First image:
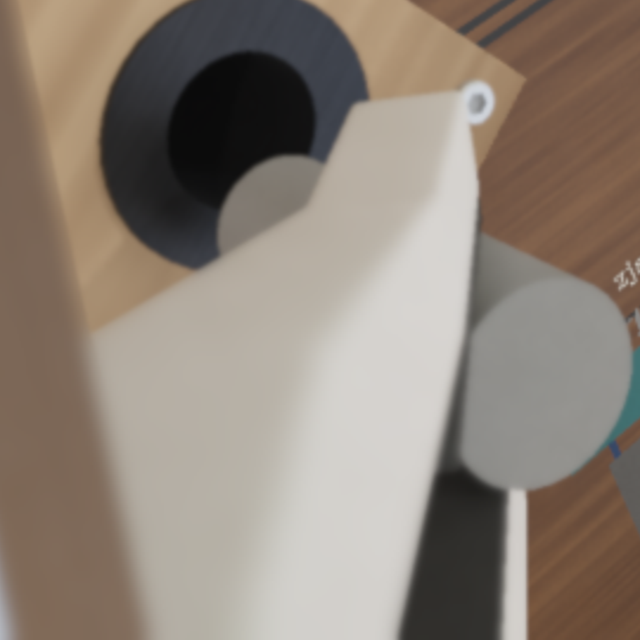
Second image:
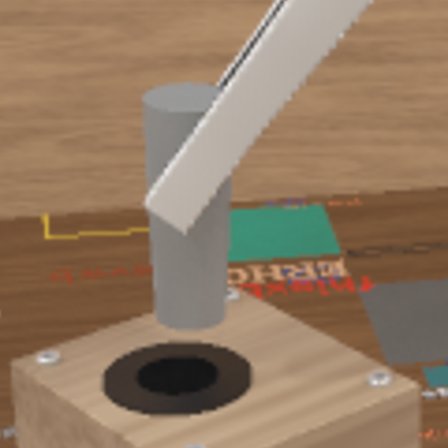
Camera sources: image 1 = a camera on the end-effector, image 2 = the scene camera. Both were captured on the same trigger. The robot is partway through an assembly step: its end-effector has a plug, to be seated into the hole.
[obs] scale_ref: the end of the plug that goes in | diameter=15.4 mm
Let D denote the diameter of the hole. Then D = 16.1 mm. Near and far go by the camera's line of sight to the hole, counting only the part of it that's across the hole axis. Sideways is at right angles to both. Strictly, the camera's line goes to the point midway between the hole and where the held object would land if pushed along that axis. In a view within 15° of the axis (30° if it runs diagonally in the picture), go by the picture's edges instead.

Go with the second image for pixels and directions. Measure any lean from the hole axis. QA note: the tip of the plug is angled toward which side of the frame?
Left
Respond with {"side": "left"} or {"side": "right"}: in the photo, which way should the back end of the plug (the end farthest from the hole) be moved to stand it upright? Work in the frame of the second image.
{"side": "left"}
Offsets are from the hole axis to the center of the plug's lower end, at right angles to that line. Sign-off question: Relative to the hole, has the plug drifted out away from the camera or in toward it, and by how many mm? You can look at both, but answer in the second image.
Out away from the camera, 6.3 mm
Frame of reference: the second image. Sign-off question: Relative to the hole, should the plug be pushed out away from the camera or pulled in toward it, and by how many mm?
In toward the camera, 6.3 mm
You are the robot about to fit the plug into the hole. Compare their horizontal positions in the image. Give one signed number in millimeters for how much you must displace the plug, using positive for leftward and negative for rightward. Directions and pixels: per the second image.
+3.1 mm
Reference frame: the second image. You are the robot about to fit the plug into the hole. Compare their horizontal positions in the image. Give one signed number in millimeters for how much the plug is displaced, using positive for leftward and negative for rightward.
-3.1 mm
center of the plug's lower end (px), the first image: [284, 225]
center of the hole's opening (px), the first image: [243, 131]
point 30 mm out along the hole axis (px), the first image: [400, 205]
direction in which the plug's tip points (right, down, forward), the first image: [-0.55, -0.15, 0.82]
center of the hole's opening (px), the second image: [177, 375]
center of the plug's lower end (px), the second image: [190, 315]
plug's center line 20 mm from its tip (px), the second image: [189, 219]
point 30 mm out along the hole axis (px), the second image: [169, 231]
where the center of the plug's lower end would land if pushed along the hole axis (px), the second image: [193, 359]
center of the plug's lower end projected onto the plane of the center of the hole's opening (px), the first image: [239, 200]
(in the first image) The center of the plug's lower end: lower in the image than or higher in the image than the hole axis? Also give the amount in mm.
6.2 mm lower
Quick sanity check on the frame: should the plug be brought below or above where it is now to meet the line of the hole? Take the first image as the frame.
Above
